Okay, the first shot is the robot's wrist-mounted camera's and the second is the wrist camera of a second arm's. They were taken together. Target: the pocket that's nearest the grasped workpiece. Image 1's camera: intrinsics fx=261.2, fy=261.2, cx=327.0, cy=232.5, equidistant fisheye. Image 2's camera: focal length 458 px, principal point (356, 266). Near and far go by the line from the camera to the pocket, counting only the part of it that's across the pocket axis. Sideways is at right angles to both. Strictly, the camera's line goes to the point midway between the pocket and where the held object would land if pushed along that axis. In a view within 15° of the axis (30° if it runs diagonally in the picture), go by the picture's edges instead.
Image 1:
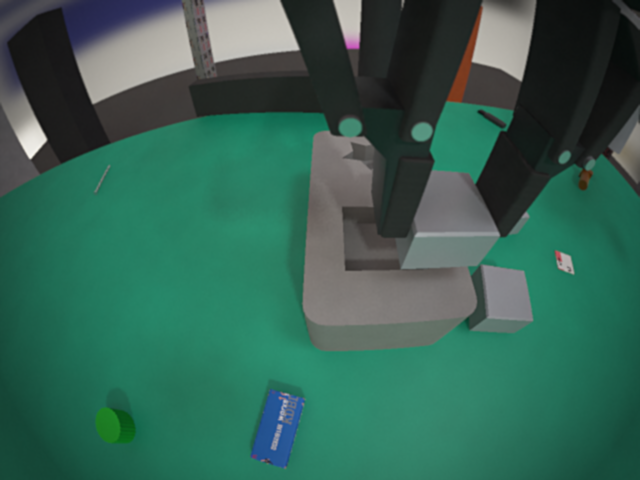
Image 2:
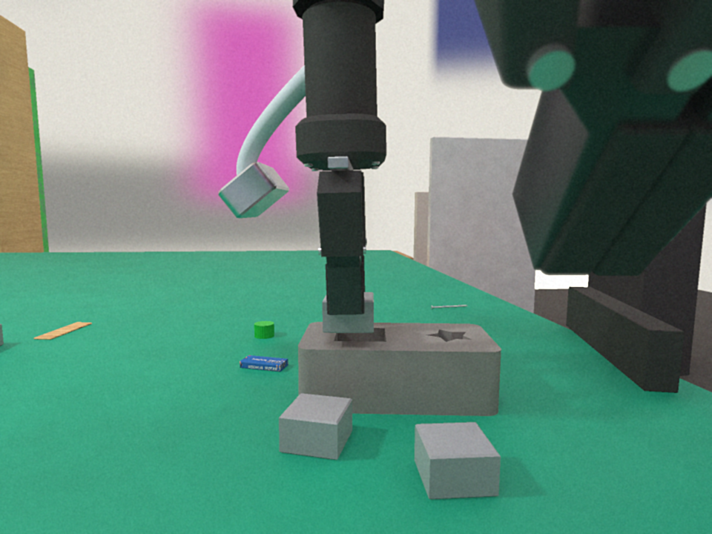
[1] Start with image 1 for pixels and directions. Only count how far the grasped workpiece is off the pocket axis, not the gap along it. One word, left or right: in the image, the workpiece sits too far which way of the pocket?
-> right
